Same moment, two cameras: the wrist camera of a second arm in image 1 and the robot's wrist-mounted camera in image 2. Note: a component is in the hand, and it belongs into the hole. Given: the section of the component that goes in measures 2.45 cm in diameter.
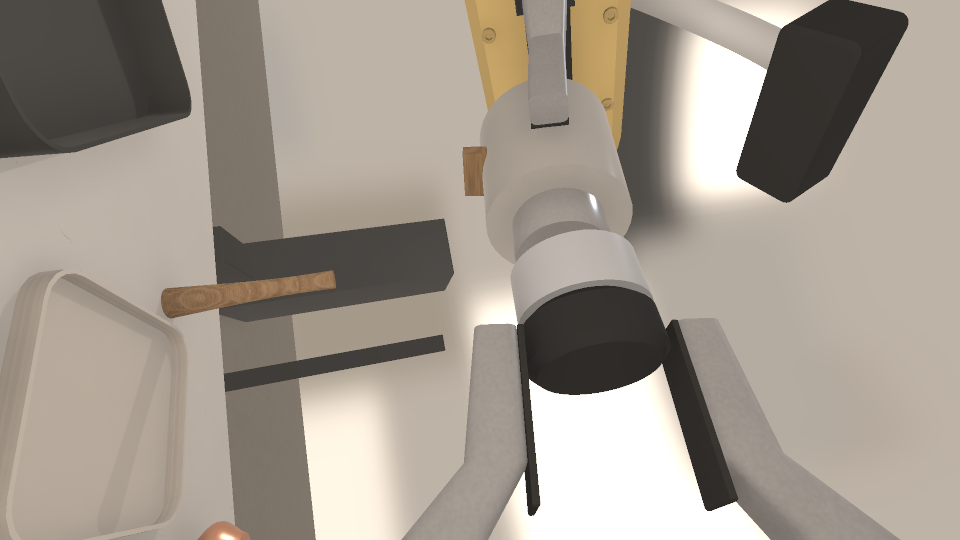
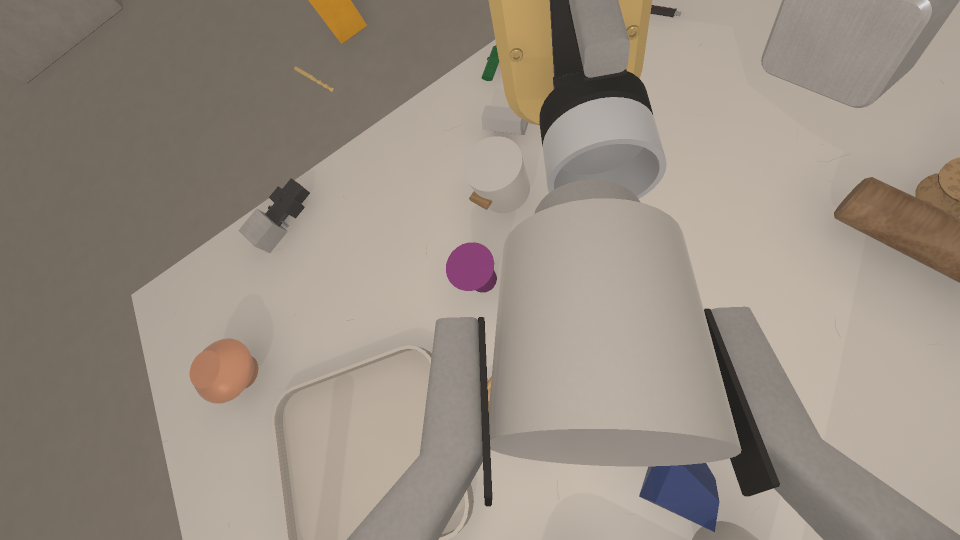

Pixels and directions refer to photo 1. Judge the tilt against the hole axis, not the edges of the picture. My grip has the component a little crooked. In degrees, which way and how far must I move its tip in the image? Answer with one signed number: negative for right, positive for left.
-3.5°
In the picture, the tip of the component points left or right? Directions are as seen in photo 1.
left
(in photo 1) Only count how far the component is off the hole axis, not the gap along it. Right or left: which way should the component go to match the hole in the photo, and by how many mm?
Right, 0.9 mm
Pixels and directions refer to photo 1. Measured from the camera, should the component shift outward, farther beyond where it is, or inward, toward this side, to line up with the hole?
Inward
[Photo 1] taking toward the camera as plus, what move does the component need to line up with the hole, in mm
+5.9 mm
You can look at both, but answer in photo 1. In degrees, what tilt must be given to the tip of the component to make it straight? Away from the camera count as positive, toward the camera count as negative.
+5.7°
